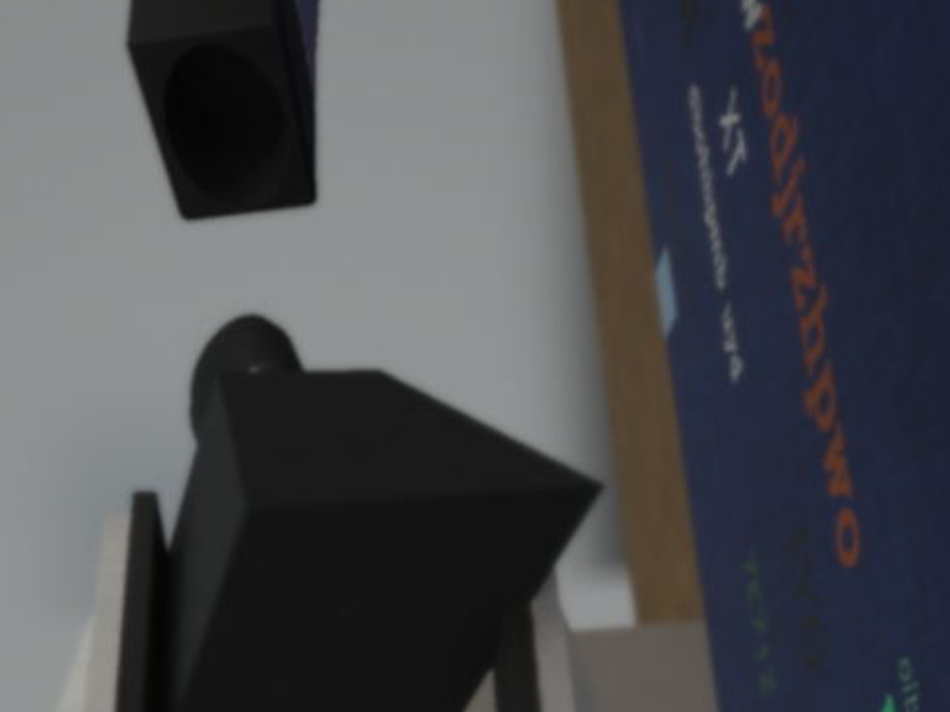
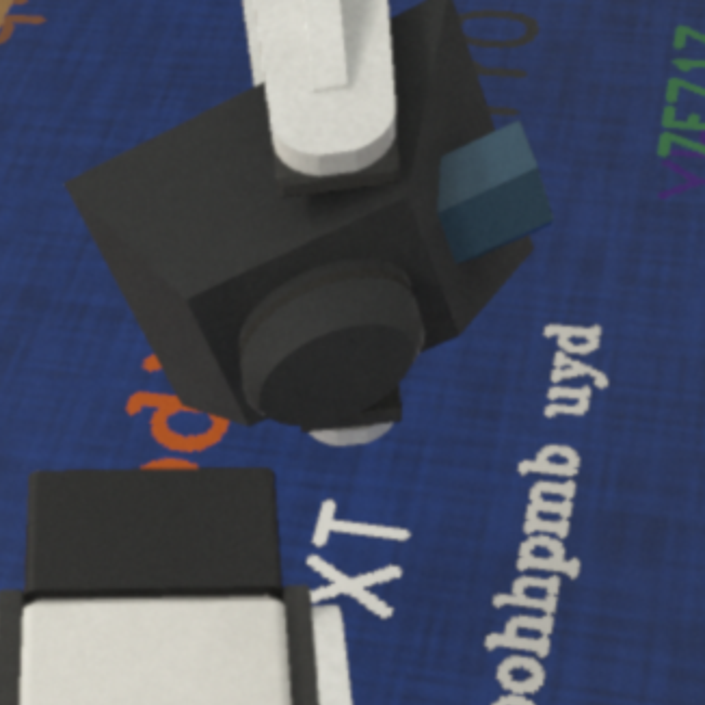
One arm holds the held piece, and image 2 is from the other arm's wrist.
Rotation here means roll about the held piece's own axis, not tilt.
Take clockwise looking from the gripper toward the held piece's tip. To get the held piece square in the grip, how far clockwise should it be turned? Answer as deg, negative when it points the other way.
-17

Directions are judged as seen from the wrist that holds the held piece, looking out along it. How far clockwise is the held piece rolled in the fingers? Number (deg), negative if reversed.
17
